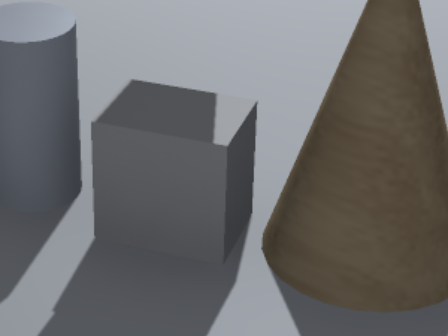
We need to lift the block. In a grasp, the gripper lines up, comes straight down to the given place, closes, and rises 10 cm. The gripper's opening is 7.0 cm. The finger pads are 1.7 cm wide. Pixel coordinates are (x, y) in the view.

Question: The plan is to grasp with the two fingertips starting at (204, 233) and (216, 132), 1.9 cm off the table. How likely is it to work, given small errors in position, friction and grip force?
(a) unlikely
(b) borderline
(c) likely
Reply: c
